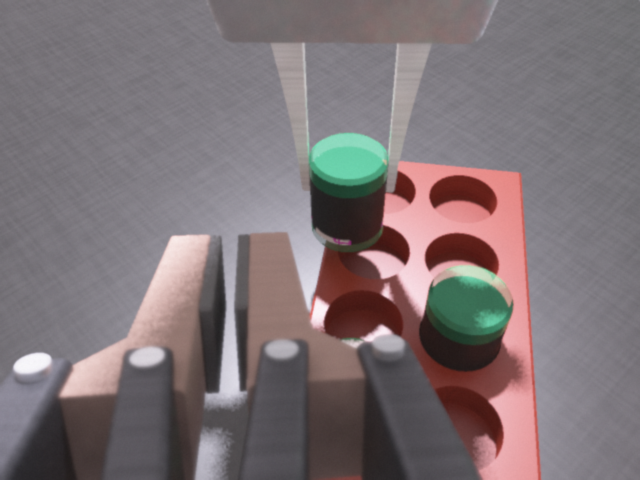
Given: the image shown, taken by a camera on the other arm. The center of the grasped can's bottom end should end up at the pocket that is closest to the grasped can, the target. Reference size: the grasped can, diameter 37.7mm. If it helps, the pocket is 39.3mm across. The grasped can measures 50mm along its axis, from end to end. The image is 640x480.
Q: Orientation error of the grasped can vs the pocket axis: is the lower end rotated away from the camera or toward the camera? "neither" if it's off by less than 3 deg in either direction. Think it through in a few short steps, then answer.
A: If it were straight, the grasped can would be seen about 42° from end-on
It's seen about 43° from end-on
Its rear end leans 43 - 42 = 1° away from the camera, so its lower end points toward the camera
Final answer: neither
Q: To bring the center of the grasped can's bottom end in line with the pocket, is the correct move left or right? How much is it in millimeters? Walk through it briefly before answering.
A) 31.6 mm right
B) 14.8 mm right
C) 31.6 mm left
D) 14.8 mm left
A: Lower end at [347, 228], pocket at [373, 250]
Gap along the axis ≈ 12.5 mm
Pushed straight in, it lands at [346, 243]
Its miss has a component of 27.3 px left
Scale that way ≈ 1.84 px/mm
Offset = 27.3 / 1.84 = 14.8 mm
Final answer: B
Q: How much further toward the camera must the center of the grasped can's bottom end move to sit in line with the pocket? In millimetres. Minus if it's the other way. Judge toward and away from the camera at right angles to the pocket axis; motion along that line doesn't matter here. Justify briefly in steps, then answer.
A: Lower end at [347, 228], pocket at [373, 250]
Gap along the axis ≈ 12.5 mm
Pushed straight in, it lands at [346, 243]
Its miss has a component of 5.7 px away from the camera
Scale that way ≈ 1.4 px/mm
Offset = 5.7 / 1.4 = 4.1 mm
Final answer: 4.1
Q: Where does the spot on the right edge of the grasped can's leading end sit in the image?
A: [378, 229]
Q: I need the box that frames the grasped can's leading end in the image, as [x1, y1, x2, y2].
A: [315, 205, 378, 251]
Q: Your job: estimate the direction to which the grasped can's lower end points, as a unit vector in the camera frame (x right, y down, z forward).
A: [0.02, 0.67, 0.74]
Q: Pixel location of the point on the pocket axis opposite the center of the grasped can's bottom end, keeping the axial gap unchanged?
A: [374, 234]
